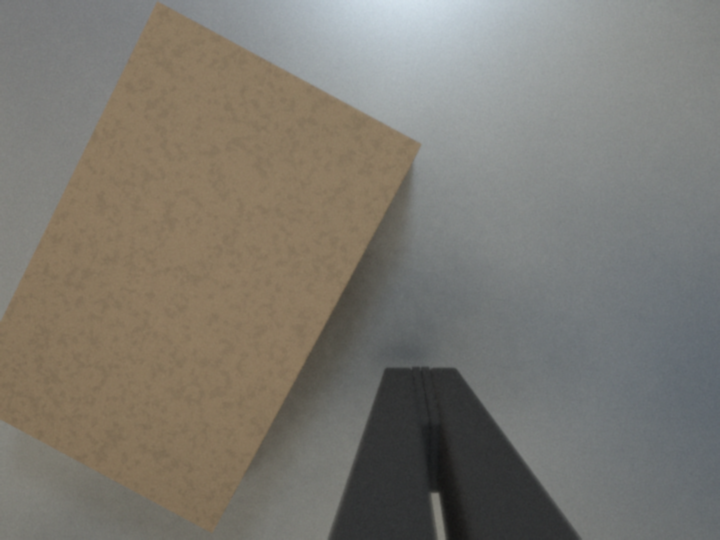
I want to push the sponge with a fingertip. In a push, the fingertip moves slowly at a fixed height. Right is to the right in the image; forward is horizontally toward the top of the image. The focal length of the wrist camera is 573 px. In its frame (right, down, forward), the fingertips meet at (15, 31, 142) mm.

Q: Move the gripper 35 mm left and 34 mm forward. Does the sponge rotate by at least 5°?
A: Yes

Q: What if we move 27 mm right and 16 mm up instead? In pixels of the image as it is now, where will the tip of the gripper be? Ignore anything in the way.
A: (547, 419)

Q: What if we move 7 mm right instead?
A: (449, 396)
